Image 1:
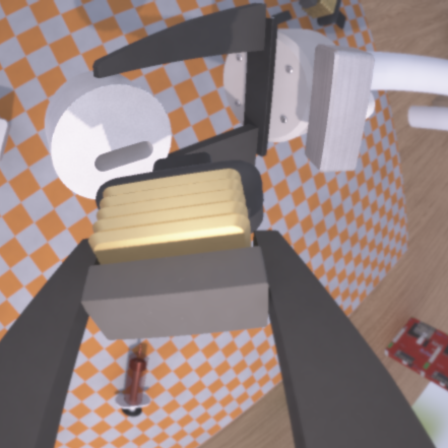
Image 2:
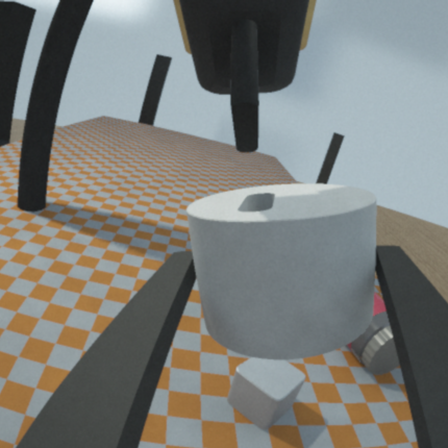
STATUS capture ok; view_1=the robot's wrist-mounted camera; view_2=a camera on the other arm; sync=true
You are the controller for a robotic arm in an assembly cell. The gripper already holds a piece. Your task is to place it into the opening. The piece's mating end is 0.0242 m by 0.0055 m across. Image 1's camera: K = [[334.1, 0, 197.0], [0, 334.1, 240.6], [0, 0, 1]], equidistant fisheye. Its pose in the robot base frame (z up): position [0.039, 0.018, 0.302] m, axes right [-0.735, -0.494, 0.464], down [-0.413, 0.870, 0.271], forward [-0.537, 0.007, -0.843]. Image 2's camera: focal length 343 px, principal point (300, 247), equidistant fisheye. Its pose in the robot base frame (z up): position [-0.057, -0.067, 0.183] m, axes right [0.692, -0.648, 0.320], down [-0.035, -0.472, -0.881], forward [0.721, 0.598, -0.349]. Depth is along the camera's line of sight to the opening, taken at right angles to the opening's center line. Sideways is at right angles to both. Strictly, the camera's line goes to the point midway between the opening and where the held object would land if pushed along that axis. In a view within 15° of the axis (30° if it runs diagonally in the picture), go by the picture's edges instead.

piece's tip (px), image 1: (182, 160)
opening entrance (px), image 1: (124, 156)
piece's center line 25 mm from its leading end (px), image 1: (181, 197)
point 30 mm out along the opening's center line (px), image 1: (147, 188)
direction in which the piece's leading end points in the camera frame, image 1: [-0.02, -0.70, 0.71]
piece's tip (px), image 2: (246, 131)
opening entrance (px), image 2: (258, 201)
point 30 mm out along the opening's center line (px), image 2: (250, 92)
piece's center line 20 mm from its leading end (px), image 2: (245, 59)
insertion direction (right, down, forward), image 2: [0.05, 0.95, 0.32]
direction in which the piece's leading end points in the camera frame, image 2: [0.08, 0.99, -0.14]
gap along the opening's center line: 19.1 mm
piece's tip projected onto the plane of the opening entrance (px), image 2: (252, 217)
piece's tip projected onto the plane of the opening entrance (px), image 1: (164, 143)
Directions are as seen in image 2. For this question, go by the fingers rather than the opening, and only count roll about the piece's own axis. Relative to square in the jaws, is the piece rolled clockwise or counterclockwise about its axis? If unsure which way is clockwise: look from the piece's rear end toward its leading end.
counterclockwise
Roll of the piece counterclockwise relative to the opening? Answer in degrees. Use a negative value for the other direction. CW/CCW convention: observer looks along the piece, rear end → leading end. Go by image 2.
7
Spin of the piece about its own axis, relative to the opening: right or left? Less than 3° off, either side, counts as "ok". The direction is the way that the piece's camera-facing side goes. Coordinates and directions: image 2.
right
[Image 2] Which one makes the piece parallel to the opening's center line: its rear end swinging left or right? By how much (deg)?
2° left
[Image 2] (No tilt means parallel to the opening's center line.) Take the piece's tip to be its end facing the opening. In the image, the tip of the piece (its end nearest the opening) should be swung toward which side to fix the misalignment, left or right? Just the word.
right
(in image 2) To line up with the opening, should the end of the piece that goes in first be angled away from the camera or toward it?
away
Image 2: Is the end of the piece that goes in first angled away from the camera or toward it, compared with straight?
toward
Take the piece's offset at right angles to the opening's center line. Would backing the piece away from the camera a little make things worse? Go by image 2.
No
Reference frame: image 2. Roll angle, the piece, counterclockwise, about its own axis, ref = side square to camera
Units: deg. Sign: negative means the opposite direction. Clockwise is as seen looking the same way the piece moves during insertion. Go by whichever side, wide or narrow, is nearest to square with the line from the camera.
-1
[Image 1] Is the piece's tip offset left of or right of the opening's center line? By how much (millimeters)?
17.3 mm right
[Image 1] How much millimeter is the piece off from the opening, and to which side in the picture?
17.3 mm to the right
